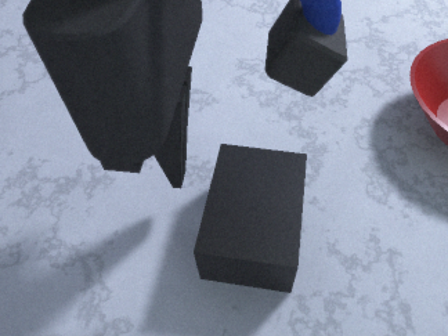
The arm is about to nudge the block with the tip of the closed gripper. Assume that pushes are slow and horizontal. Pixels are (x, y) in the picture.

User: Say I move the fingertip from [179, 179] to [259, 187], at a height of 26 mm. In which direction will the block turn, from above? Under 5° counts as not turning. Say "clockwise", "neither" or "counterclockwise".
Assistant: clockwise
